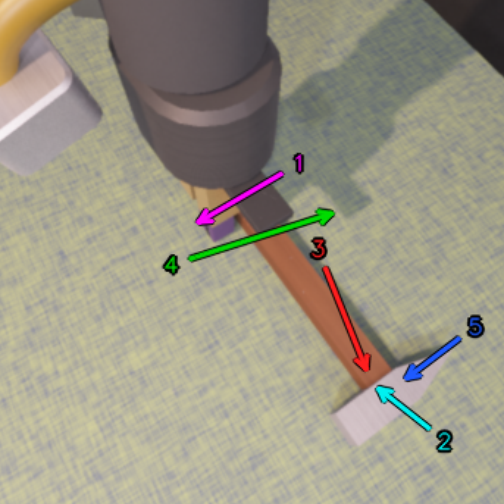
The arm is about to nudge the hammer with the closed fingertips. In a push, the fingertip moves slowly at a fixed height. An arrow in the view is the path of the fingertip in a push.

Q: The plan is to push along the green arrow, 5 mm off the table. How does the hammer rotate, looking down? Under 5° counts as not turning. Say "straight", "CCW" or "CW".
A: CW
